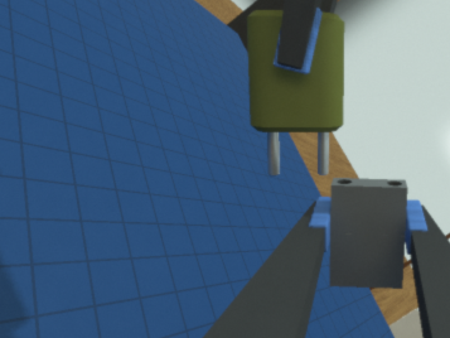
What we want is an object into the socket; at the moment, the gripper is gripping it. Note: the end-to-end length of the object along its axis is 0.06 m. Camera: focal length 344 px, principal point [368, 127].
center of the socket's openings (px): [369, 182]
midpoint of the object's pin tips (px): [298, 174]
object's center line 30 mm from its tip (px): [297, 97]
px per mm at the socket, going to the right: 2.6
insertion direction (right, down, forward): [-0.03, 0.99, 0.16]
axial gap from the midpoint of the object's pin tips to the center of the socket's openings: 0.8 mm
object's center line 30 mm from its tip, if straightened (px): [298, 97]
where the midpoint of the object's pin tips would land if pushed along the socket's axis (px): [298, 176]

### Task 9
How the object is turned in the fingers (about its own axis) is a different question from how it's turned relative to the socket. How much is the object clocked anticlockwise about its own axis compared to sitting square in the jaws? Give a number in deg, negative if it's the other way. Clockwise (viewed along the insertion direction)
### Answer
7

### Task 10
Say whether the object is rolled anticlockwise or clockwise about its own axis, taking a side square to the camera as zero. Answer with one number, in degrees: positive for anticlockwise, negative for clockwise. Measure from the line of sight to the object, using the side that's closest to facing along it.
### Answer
-5

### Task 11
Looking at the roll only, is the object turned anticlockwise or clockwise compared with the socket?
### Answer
anticlockwise

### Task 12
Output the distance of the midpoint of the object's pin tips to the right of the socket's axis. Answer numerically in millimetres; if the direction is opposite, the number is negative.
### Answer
-27.2

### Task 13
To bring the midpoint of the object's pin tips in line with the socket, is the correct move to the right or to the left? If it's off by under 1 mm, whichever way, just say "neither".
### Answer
right

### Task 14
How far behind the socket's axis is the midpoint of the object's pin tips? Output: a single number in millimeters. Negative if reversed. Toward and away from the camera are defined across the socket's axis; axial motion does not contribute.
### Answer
7.5
